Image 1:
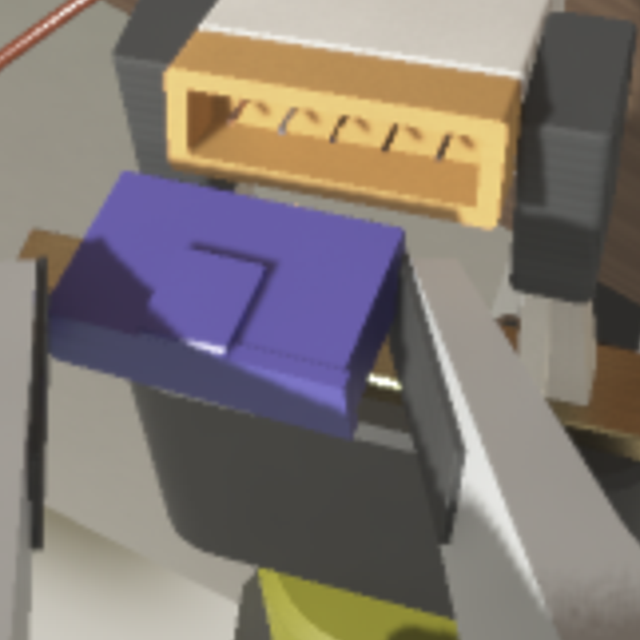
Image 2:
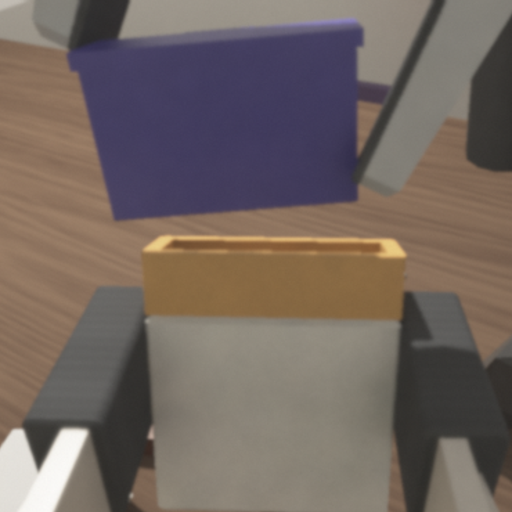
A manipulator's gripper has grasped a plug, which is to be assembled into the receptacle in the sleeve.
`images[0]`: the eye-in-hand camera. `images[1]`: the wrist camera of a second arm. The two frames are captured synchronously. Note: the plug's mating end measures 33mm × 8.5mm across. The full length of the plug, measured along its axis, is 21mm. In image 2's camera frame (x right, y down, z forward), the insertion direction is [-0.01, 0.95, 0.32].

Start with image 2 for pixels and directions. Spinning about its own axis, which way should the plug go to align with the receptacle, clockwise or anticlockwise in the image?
It should go clockwise.
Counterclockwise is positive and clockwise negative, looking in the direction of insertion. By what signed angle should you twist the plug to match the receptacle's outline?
-3°
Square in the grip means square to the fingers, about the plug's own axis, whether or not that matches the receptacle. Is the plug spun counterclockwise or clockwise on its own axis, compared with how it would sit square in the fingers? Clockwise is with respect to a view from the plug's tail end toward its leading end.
Counterclockwise
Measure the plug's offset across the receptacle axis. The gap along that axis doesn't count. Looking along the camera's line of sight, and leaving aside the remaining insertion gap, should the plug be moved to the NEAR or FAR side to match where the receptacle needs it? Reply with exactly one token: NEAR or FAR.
FAR
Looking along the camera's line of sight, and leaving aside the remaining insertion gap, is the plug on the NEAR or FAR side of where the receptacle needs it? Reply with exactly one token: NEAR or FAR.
NEAR
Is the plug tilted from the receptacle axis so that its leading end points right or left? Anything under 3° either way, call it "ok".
Right
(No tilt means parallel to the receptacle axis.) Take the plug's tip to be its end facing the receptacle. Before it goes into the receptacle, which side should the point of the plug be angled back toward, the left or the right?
It should be angled back toward the left.
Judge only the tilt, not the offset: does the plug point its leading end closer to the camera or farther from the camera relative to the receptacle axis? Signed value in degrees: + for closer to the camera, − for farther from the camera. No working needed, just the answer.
-15
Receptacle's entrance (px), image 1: (328, 147)
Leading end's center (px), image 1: (264, 221)
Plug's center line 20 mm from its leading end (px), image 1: (193, 364)
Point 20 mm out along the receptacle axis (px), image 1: (273, 250)
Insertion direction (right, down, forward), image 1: [0.36, -0.53, 0.76]
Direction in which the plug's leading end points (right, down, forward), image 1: [0.41, -0.72, 0.57]
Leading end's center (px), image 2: (237, 200)
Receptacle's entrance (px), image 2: (274, 245)
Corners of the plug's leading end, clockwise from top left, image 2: (126, 198), (350, 180), (358, 202), (114, 222)
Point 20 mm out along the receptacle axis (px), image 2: (275, 107)
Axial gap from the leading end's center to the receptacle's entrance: 7.5 mm
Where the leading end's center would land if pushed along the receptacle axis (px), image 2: (237, 253)
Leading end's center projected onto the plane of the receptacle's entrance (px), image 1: (284, 185)
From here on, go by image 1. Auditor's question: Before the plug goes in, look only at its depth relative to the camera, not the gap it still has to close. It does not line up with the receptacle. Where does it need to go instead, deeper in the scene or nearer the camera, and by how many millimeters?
Nearer the camera, 7.6 mm
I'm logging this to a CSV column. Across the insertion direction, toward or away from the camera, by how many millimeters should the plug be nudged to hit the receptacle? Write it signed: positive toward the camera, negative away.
7.6
